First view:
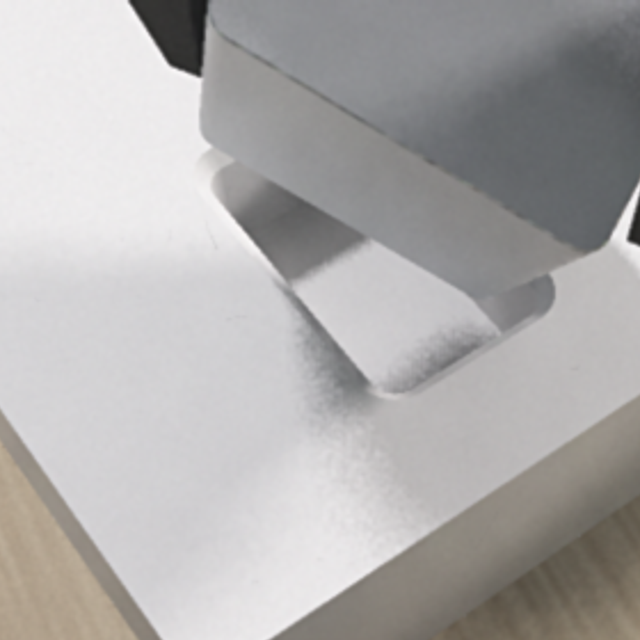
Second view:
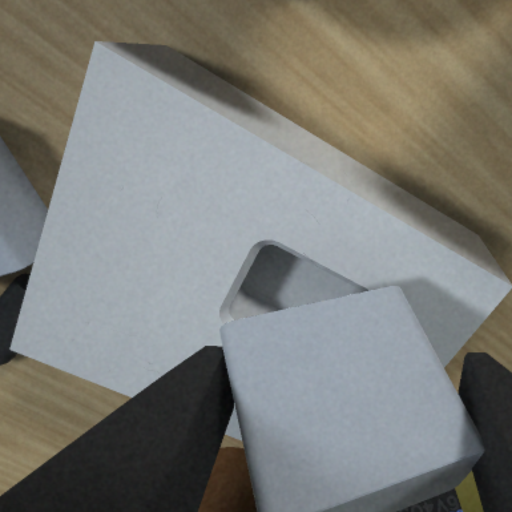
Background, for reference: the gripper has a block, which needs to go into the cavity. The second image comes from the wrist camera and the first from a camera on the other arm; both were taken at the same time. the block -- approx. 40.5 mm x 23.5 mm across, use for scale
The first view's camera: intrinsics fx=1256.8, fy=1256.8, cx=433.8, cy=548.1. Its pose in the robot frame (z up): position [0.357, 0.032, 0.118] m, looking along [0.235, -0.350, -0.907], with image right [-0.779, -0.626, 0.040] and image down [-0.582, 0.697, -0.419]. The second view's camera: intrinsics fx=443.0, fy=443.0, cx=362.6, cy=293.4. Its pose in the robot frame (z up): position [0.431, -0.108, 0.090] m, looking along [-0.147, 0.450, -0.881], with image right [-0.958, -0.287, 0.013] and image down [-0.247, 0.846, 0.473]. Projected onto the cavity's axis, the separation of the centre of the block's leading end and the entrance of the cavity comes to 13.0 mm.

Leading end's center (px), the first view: [390, 136]
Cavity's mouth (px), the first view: [371, 230]
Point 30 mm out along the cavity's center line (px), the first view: [369, 45]
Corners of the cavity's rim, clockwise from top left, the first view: [197, 168], [355, 86], [550, 295], [388, 394]
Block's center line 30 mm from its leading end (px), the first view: [444, 61]
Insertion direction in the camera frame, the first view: [-0.04, 0.42, 0.91]
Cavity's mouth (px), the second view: [316, 319]
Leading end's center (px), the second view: [314, 333]
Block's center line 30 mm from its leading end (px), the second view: [359, 456]
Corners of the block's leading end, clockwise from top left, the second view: [217, 322], [402, 282], [386, 340], [230, 381]
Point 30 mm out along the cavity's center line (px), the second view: [304, 397]
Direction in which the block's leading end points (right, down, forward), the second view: [-0.35, -0.74, 0.57]
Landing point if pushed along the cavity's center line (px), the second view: [318, 305]
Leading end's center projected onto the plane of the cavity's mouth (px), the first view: [389, 209]

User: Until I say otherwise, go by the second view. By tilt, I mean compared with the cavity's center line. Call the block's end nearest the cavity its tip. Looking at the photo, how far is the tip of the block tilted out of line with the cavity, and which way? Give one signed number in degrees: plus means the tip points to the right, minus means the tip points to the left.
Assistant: -24°

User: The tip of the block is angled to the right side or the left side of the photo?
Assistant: It is angled to the left side.

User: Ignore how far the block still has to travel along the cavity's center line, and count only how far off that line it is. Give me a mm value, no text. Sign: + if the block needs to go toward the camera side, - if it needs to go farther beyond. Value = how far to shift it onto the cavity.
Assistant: -4.2

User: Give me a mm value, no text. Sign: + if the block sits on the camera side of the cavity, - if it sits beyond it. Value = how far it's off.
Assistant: 4.2

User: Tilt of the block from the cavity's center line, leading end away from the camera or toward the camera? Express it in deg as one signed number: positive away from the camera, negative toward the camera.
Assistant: -20

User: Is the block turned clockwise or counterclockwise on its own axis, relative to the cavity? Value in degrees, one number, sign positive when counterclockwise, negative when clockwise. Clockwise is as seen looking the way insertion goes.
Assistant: +29

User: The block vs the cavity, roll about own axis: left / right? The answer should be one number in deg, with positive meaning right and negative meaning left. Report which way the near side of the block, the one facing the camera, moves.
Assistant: -29

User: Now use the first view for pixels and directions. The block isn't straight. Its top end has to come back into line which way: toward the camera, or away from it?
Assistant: away

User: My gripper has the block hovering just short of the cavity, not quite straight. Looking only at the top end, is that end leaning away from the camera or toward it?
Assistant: Toward the camera.

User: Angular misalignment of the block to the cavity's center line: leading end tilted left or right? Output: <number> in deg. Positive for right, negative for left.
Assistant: -9

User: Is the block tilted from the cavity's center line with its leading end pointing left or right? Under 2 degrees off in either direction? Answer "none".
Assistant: Left
